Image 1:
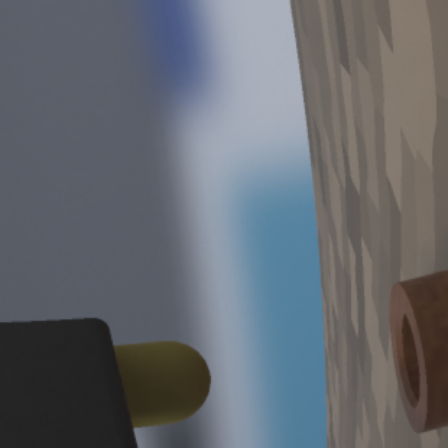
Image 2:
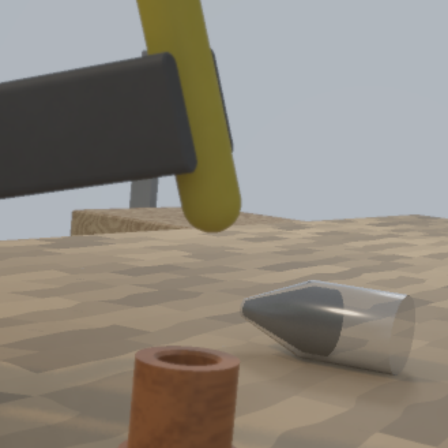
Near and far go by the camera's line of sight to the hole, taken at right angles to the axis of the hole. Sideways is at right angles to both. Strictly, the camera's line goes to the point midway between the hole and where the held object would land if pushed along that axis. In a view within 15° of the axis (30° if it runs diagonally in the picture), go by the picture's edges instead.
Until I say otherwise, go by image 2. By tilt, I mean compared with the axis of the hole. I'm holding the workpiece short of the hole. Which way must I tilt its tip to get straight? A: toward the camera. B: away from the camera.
A
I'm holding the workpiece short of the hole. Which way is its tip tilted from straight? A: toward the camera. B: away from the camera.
B
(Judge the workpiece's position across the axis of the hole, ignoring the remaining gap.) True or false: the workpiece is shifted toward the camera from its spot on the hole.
True
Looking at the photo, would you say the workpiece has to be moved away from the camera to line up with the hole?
Yes
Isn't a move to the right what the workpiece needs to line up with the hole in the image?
No
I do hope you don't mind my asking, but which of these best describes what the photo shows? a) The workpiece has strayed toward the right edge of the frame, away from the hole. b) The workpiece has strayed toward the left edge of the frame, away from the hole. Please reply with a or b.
a
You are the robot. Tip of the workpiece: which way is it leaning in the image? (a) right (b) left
a
